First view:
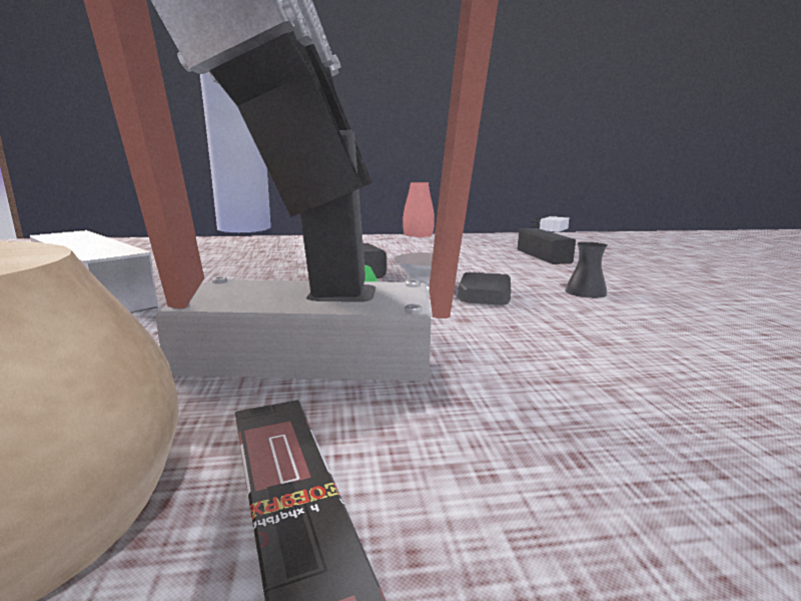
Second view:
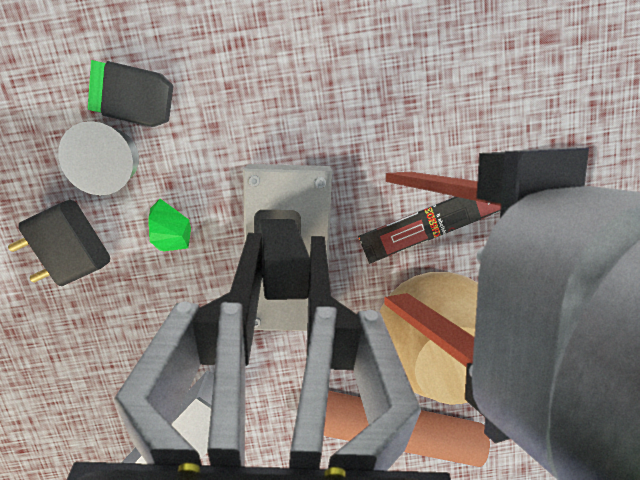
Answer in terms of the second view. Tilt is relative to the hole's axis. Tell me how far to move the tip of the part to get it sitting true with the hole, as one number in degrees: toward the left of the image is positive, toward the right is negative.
-9°

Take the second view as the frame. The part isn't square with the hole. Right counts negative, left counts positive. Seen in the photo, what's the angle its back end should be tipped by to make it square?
9°

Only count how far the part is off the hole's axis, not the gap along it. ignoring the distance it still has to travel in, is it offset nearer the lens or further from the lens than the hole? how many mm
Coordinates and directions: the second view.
further from the lens, 1.1 mm
